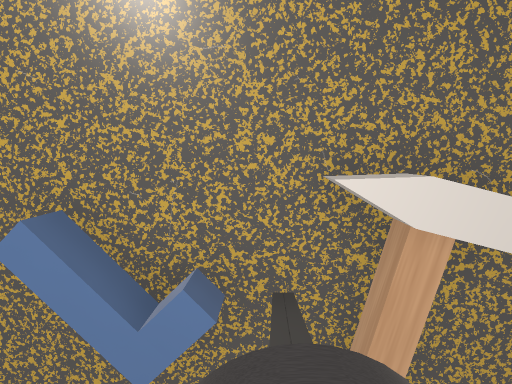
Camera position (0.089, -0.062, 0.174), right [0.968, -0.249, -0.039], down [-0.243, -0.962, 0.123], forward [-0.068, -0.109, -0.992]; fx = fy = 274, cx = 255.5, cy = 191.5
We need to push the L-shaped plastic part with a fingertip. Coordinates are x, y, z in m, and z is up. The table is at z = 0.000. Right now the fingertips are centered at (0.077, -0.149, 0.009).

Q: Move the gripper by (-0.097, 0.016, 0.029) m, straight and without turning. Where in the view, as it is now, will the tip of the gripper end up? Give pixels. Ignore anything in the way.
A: (107, 333)

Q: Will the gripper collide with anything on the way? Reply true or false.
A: true

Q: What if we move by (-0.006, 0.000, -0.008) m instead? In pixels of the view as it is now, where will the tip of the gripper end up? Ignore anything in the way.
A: (273, 292)

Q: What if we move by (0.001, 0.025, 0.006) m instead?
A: (275, 262)

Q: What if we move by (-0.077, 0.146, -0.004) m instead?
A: (102, 100)
